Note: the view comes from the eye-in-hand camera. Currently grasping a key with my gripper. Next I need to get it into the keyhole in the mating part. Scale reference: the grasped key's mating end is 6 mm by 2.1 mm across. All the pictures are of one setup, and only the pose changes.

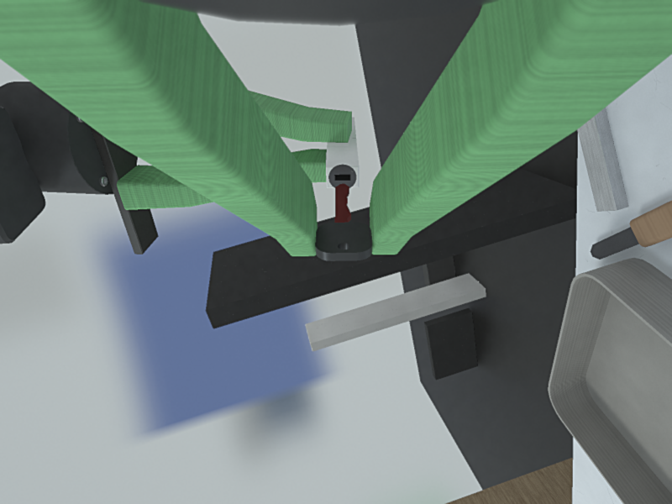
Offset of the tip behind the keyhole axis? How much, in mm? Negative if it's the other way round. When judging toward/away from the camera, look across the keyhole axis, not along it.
0
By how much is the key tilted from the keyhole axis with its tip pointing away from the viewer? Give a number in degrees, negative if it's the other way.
0.0
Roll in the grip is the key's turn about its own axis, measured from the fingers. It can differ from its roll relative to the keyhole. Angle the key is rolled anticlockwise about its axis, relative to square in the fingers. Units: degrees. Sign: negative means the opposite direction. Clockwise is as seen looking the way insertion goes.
0.0
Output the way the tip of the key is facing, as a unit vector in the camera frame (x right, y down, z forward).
[0.00, -0.57, 0.82]
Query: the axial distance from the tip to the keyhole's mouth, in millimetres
8 mm

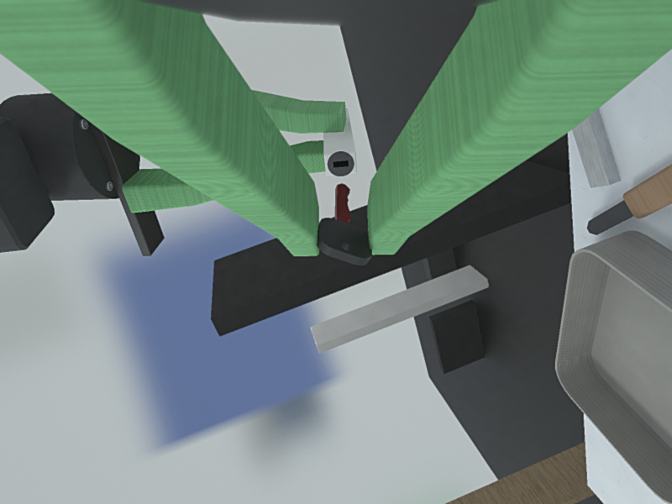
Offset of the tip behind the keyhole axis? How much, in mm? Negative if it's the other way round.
2
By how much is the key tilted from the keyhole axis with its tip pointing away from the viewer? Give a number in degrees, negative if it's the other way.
-0.1
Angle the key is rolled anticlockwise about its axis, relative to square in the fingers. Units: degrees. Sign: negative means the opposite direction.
-23.5
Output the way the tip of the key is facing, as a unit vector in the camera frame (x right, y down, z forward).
[0.00, -0.57, 0.82]
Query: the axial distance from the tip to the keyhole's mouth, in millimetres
18 mm
